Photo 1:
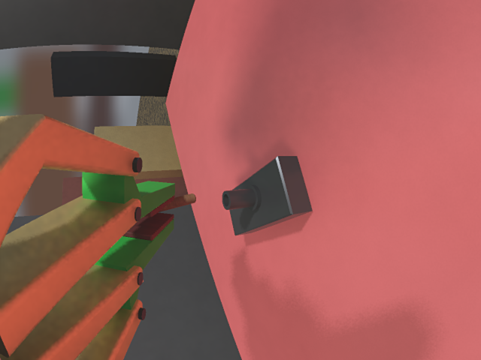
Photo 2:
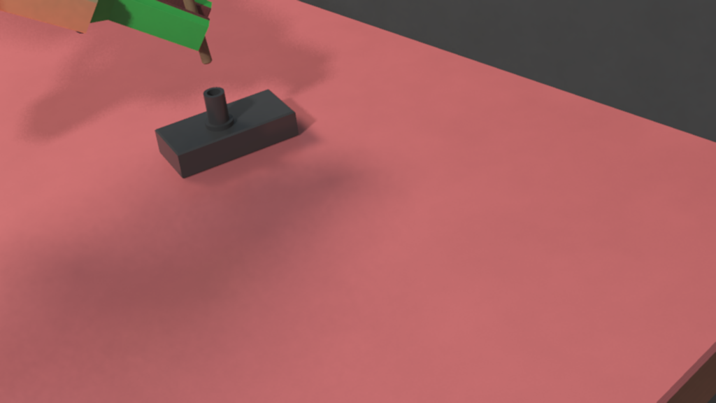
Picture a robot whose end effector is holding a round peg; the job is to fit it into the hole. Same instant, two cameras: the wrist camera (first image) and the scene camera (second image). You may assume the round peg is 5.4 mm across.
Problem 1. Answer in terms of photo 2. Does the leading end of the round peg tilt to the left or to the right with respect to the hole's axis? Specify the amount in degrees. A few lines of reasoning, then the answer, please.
Leading end at [207, 62]
30 mm back along its center line: [190, 7]
If it were straight, that would be at [197, 8]
The difference has a component of 5.9 px to the left
At about 2.04 px/mm, that's 5.9 / 2.04 = 2.9 mm
Its tail end leans asin(2.9 / 30) = 6° that way, so its leading end points to the right
Answer: 6° right

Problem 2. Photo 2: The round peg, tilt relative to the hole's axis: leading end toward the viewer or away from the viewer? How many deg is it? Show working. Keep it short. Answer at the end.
If it were straight, the round peg would be seen about 63° from end-on
It's seen about 71° from end-on
Its tail end leans 71 - 63 = 8° away from the viewer, so its leading end points toward the viewer
Answer: 8° toward

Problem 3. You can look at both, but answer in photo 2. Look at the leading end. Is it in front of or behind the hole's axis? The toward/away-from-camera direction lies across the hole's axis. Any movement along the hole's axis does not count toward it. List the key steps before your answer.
Photo 2: leading end at [207, 62], hole at [213, 92]
Photo 1: leading end at [194, 197], hole at [226, 200]
Let g be the gap along the axis, d the offset away from photo 2's camera, and s the offset to the right in photo 2
s ≈ -0.2 mm
In photo 2 it looks 15.1 mm out along the axis: 0.88 g + 0.47 d = 15.1
In photo 1 it looks -3.1 mm across the axis (down is positive): 1.0 d - 0.1 s = -3.1
Solving: g = 18.8 mm, d = -3.1 mm
Answer: In front
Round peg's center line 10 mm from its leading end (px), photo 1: [177, 202]
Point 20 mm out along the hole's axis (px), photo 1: [193, 203]
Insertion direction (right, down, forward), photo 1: [0.87, -0.06, 0.49]
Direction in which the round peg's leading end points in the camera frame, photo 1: [0.80, -0.19, 0.56]
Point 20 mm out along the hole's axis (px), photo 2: [207, 58]
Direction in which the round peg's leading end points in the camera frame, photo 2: [0.22, 0.86, 0.46]
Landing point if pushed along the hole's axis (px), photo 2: [213, 95]
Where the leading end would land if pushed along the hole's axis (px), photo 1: [225, 194]

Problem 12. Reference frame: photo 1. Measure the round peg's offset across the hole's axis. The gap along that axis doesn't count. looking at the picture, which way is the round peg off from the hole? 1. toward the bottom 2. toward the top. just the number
2

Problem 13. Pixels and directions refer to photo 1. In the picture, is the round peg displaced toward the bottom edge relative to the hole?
No

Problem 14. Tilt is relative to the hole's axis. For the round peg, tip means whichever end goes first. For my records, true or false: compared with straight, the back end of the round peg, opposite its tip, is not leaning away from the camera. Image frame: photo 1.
True

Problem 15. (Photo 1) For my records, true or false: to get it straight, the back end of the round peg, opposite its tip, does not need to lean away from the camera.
False
